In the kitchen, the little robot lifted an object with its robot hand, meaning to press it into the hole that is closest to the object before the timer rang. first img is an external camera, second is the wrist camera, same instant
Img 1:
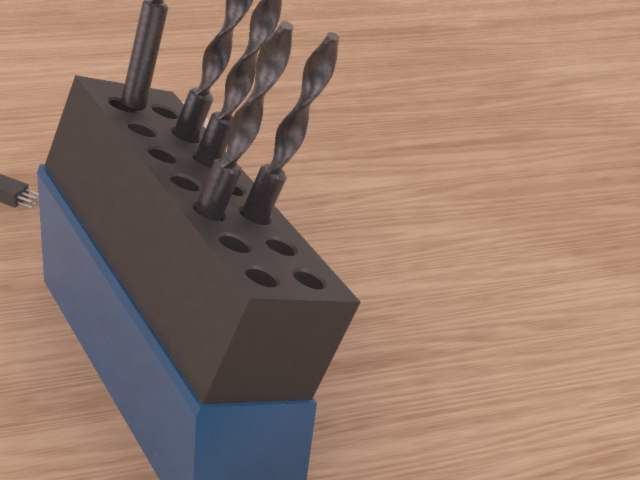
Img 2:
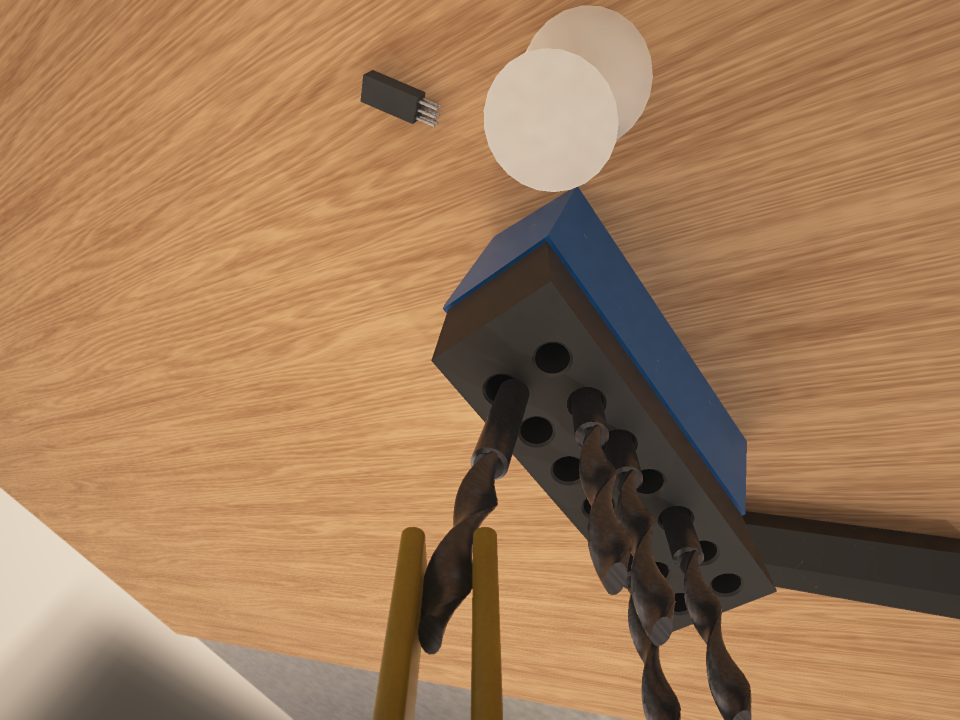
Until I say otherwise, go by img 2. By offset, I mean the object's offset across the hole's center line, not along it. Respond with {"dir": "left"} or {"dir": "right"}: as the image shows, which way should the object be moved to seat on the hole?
{"dir": "left"}
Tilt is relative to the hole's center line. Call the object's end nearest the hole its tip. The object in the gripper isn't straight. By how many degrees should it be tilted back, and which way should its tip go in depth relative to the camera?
3°, tip toward the camera
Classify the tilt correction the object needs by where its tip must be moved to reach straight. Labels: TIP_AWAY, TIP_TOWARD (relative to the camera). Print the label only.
TIP_TOWARD
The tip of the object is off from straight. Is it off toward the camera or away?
away
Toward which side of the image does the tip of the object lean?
Right
